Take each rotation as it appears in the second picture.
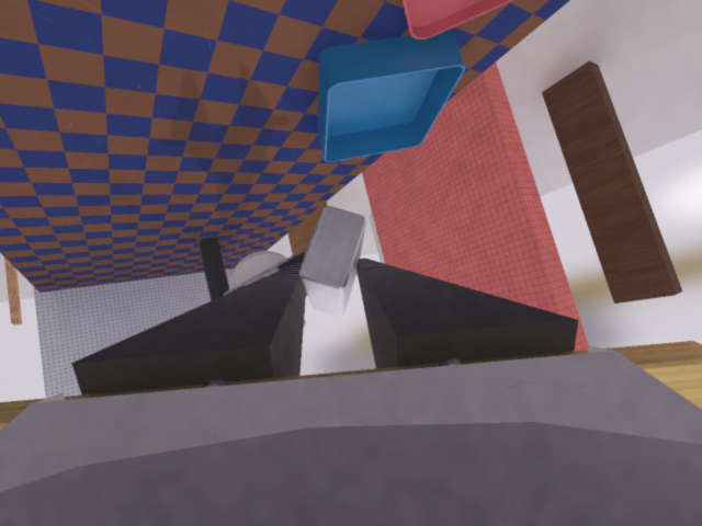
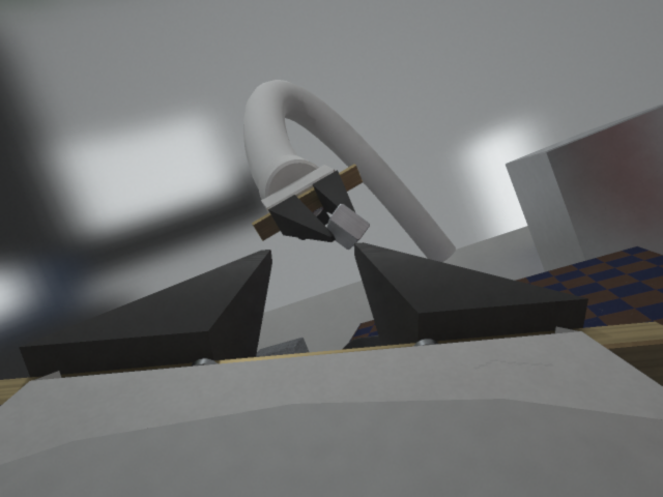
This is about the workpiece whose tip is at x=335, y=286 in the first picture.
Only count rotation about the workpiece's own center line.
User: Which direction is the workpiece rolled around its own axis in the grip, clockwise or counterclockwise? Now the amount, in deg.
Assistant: 22 degrees counterclockwise
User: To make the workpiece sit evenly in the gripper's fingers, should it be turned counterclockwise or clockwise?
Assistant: clockwise
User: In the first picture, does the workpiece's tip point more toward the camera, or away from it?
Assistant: away
